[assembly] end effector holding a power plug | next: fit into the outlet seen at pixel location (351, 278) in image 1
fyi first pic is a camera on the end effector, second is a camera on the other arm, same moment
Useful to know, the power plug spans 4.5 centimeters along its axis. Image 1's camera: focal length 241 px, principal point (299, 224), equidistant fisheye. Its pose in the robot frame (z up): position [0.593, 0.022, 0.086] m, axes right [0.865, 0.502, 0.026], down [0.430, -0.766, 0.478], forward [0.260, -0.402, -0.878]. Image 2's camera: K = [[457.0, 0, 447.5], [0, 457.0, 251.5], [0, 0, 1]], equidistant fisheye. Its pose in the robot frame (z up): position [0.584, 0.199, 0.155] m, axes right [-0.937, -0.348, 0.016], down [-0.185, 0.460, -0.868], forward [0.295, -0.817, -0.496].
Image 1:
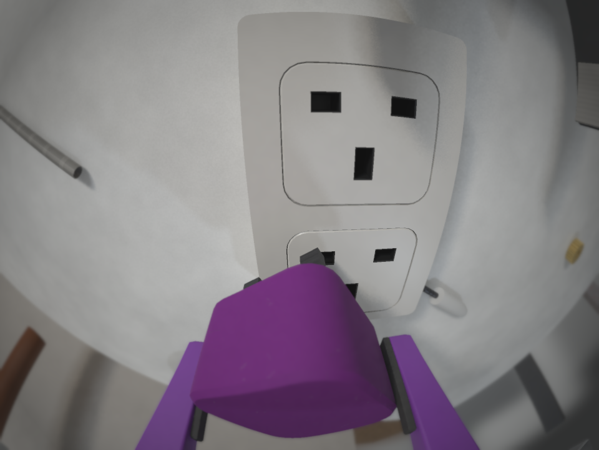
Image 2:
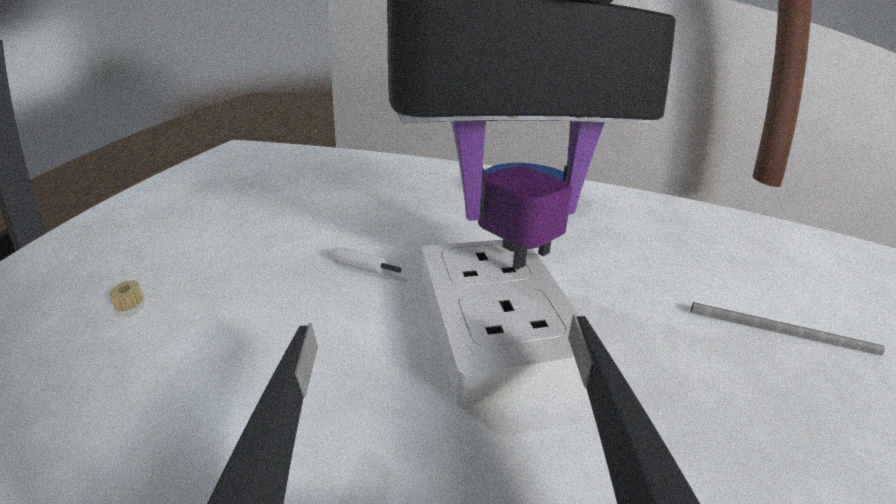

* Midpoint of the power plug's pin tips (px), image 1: (297, 288)
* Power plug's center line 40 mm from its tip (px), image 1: (301, 401)
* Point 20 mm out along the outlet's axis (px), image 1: (364, 320)
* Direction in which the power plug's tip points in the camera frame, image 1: [-0.03, -0.48, 0.88]
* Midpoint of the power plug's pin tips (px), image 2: (519, 254)
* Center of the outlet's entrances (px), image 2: (485, 263)
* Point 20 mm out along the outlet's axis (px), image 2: (487, 231)
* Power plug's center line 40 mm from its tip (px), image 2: (525, 189)
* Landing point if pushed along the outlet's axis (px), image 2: (518, 260)
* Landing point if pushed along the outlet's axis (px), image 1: (297, 280)
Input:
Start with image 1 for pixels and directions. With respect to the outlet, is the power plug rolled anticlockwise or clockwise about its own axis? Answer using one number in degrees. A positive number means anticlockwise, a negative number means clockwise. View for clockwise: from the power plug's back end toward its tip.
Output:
30.3
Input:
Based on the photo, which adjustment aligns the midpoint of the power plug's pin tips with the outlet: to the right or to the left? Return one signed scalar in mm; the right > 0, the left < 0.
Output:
19.5
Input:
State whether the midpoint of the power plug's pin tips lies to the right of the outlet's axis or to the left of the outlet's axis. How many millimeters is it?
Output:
Left, 19.5 mm
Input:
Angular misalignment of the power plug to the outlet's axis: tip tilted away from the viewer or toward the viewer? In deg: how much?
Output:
0.0°
